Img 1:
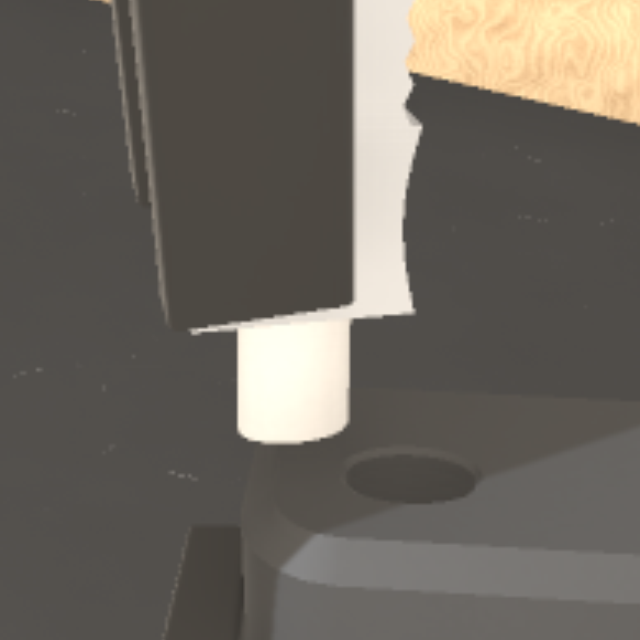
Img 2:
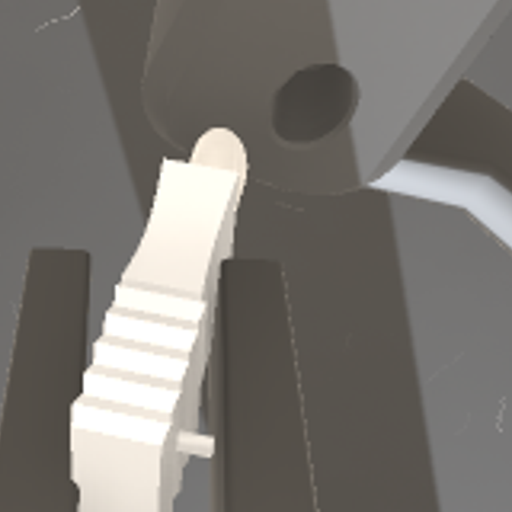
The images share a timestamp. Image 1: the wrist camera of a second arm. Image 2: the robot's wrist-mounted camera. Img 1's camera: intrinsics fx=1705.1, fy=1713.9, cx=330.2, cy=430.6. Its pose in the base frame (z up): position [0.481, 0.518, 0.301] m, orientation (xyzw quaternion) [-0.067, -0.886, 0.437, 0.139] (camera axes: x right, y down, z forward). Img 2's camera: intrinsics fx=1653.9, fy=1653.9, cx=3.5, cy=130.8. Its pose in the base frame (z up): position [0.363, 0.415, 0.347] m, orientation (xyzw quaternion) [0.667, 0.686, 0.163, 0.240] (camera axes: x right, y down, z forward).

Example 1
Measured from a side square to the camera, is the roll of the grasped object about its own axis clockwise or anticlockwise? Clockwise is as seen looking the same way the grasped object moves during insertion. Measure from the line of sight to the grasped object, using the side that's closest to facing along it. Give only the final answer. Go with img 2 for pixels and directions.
Anticlockwise

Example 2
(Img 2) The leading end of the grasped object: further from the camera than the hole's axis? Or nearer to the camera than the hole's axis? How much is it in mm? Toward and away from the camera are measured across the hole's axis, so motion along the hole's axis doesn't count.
Further, 7.1 mm

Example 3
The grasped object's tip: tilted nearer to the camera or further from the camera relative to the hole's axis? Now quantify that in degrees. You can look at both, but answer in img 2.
Further, 3°

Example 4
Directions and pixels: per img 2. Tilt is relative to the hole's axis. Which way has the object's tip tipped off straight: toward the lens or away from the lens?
Away from the lens, by 3°.

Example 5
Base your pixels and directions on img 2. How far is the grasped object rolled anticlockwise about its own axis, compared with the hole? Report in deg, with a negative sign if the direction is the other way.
20

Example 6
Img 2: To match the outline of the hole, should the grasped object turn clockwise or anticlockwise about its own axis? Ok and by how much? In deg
Clockwise, 20°

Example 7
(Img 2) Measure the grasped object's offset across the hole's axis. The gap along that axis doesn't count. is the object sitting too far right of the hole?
no

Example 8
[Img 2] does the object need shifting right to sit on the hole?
yes

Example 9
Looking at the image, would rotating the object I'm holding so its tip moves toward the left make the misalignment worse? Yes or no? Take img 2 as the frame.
No

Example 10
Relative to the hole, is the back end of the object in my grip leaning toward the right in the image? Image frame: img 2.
No
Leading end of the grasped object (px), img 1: [293, 427]
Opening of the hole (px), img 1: [410, 474]
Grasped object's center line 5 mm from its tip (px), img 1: [293, 367]
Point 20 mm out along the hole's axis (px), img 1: [417, 230]
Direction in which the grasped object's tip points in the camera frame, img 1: [-0.02, 0.89, 0.46]
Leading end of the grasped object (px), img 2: [220, 163]
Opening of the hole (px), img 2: [311, 107]
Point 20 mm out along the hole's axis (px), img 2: [300, 284]
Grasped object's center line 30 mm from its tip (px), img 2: [138, 419]
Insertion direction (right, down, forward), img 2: [0.18, -0.68, 0.71]
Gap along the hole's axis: 0.5 mm
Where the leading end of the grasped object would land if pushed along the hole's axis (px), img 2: [220, 159]
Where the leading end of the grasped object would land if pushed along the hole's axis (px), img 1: [293, 433]

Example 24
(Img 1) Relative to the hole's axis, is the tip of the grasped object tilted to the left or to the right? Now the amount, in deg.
Left, 1°
